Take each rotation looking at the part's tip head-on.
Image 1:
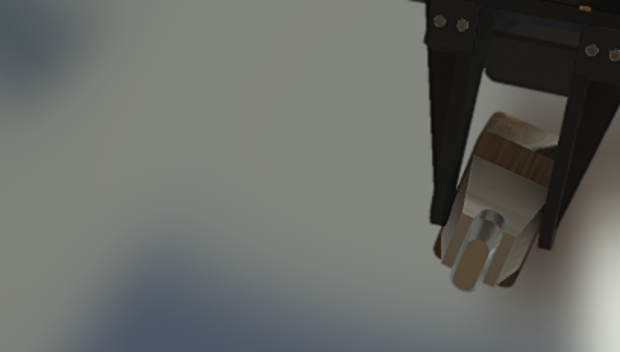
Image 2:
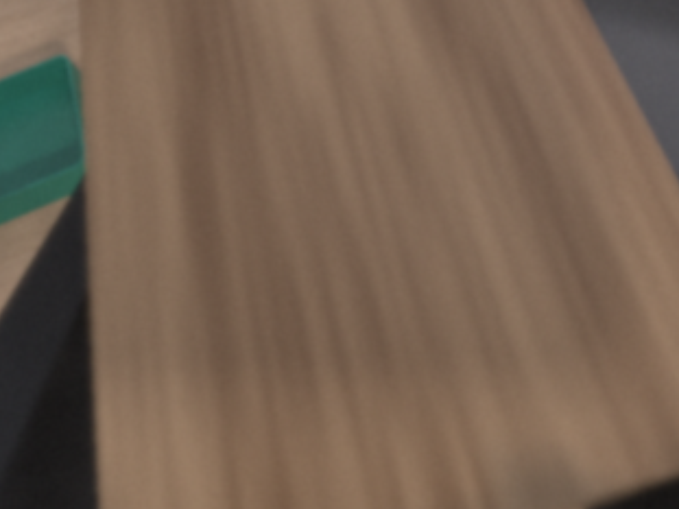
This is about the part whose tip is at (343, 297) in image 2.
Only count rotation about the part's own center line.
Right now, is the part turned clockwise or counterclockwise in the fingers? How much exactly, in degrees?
13.7 degrees clockwise
